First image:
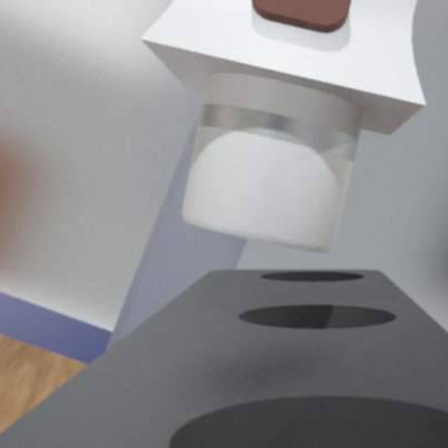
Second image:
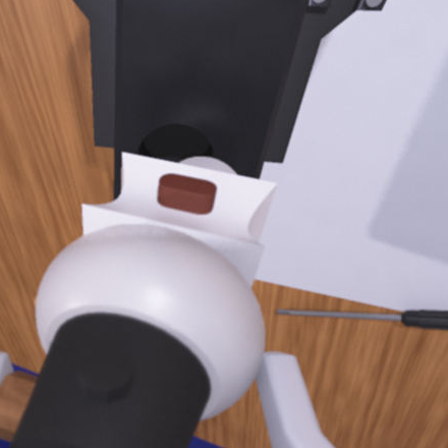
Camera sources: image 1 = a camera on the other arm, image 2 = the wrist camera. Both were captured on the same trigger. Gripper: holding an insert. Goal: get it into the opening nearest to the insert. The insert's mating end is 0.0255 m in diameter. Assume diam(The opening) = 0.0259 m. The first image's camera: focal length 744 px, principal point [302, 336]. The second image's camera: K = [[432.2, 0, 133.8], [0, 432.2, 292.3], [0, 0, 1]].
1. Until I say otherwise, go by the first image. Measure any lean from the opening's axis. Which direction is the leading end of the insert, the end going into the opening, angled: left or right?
left

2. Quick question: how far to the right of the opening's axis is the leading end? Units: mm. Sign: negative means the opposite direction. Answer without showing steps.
-10

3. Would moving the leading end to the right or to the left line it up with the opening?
Right

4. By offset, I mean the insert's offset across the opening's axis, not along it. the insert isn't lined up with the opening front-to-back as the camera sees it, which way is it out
back, away from the camera

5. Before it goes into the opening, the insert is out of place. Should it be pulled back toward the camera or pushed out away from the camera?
Pulled back
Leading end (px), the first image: [257, 236]
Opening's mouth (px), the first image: [317, 315]
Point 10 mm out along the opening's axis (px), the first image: [317, 254]
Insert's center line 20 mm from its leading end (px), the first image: [282, 114]
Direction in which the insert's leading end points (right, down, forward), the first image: [-0.22, 0.96, 0.16]
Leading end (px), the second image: [203, 193]
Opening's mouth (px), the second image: [174, 162]
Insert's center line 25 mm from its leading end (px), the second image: [184, 238]
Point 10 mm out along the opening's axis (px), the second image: [173, 177]
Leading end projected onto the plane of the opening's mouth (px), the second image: [203, 173]
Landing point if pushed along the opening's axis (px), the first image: [258, 312]

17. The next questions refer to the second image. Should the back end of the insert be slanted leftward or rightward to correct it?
It should be slanted rightward.

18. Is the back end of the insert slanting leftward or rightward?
It slants leftward.
